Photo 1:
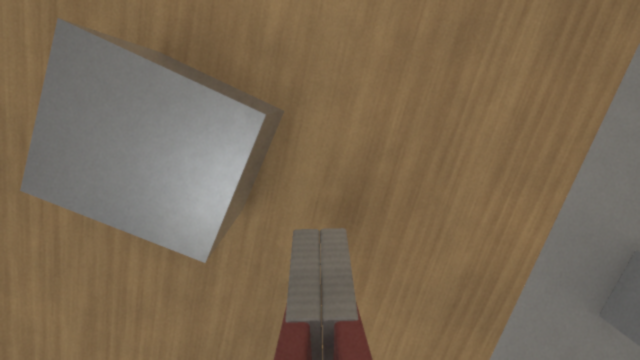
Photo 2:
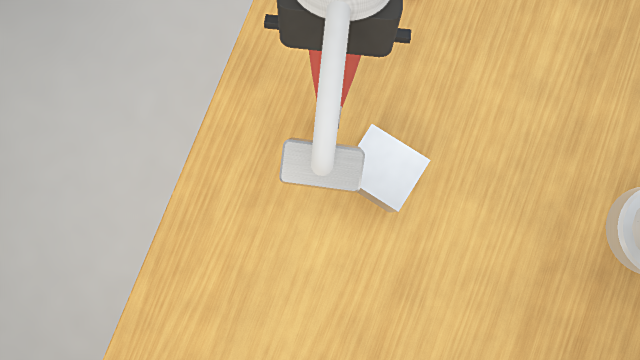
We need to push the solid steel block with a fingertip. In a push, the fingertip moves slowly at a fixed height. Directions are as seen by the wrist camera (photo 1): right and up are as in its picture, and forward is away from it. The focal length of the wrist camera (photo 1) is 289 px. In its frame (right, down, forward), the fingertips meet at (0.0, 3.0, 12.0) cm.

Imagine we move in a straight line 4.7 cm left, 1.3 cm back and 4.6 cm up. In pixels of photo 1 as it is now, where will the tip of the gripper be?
(192, 136)

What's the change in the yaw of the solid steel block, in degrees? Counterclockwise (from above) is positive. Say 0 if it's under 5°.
24

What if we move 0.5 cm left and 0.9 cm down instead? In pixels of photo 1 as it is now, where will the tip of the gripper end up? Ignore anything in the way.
(308, 274)

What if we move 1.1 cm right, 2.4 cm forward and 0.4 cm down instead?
(341, 248)

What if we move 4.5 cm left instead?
(212, 252)

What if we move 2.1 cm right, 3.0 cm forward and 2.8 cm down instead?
(360, 291)

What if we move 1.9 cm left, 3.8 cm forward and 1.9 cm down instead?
(286, 269)

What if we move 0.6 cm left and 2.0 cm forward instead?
(307, 242)

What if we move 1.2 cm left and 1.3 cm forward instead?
(294, 245)
